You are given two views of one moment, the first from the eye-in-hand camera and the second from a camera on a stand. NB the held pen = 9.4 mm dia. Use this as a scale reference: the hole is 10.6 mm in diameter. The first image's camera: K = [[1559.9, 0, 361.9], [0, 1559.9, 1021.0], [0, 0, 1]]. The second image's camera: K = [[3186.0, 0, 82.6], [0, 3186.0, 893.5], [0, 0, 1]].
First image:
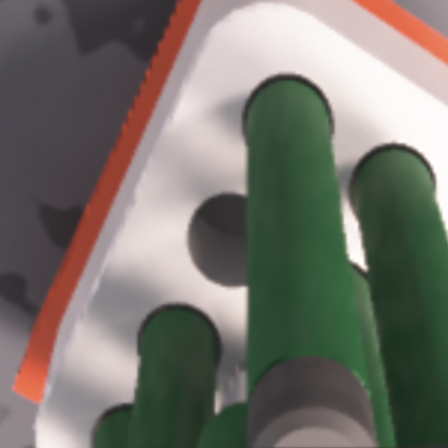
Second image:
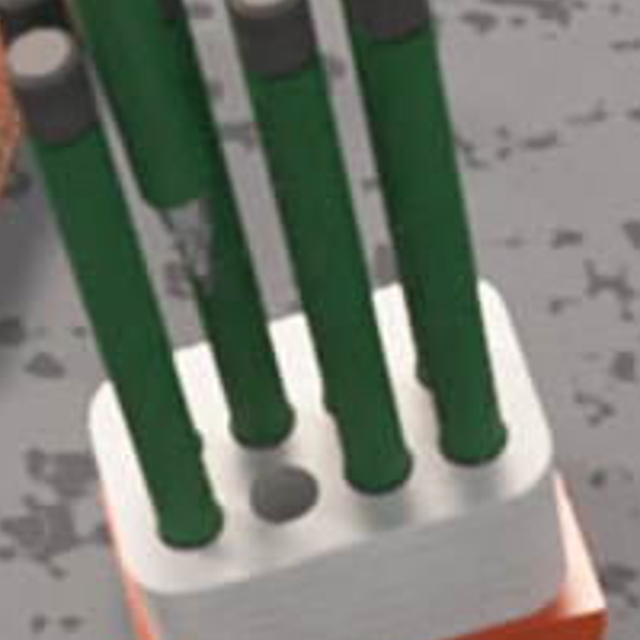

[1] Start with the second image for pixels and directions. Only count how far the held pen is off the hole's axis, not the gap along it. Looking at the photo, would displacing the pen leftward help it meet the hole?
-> No
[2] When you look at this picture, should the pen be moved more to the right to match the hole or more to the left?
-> right
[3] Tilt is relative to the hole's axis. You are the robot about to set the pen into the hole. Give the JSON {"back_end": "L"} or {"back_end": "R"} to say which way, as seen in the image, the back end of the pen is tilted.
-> {"back_end": "L"}
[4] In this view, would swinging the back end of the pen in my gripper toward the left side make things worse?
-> Yes
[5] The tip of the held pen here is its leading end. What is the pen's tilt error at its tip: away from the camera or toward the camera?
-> The tip is off by 2° toward the camera.
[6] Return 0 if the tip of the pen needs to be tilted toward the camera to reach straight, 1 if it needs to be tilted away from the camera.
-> 1
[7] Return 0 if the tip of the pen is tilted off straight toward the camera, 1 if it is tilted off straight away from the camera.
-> 0
